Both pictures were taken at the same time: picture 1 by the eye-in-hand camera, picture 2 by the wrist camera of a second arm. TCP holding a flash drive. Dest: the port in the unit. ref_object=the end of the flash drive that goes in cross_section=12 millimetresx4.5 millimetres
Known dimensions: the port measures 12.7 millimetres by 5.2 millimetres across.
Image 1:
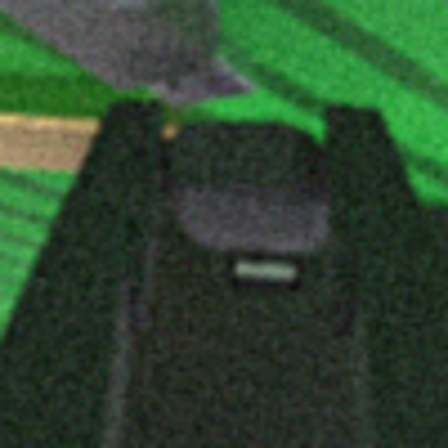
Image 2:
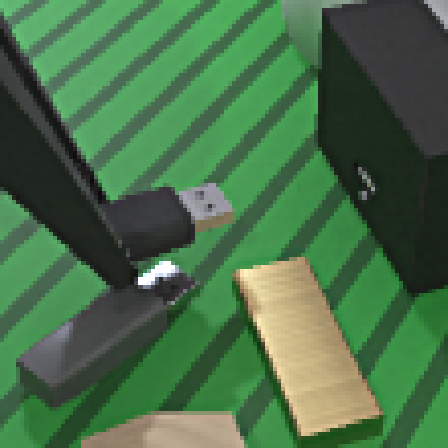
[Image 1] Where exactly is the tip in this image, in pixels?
(271, 231)
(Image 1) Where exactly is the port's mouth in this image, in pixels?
(265, 274)
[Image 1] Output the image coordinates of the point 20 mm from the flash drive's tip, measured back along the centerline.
(252, 192)
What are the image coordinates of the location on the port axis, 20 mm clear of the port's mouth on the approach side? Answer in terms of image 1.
(269, 242)
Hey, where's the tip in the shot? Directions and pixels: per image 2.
(224, 202)
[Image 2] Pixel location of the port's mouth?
(364, 179)
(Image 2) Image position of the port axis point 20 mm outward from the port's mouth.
(294, 196)
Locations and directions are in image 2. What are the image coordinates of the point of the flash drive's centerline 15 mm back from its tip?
(170, 217)
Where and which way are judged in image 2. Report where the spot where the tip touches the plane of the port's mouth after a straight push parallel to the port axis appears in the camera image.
(365, 168)
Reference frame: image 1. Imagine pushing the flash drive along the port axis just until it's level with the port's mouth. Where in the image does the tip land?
(264, 297)
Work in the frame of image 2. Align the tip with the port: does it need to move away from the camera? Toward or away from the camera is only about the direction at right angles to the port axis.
yes
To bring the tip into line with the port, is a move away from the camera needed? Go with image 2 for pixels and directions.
yes
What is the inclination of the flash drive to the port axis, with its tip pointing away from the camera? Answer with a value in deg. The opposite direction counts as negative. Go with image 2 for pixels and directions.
+8
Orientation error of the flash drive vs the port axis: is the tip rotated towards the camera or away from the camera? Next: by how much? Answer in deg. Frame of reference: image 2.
8° away
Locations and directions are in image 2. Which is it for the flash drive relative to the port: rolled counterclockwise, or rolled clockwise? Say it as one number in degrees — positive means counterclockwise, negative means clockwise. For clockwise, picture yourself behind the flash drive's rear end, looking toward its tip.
+2
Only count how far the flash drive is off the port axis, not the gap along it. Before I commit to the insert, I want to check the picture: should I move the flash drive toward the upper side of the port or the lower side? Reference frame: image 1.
Move it toward the upper side in the picture.
